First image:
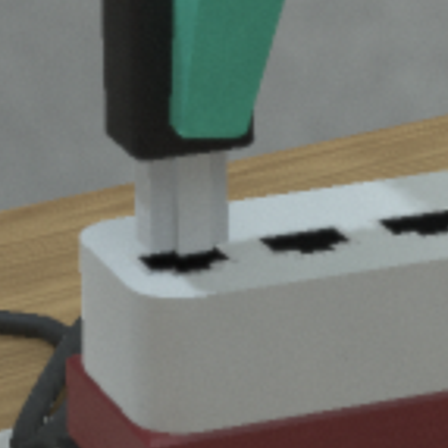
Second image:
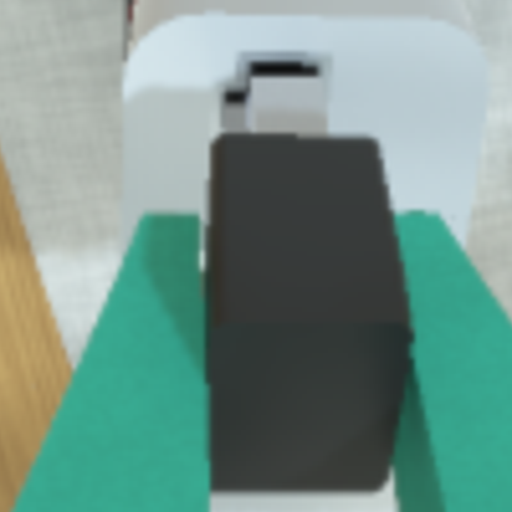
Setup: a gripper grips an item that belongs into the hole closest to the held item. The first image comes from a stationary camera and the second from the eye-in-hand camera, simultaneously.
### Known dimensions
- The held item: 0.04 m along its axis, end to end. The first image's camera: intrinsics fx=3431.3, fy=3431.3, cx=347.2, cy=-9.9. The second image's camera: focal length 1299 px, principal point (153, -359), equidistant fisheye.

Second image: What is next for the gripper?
It's lined up and straight, so slide it straight in.
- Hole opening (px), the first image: (183, 258)
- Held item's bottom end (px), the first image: (182, 241)
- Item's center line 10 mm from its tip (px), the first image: (180, 174)
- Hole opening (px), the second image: (280, 114)
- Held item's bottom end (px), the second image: (281, 127)
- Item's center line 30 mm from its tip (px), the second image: (297, 329)
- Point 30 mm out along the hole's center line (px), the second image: (295, 309)
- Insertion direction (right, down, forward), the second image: [0.05, -0.18, 0.98]
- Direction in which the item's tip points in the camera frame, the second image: [0.05, -0.18, 0.98]
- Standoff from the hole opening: 2.6 mm
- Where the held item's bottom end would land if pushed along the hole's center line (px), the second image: (280, 113)
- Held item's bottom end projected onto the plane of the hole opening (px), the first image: (182, 258)
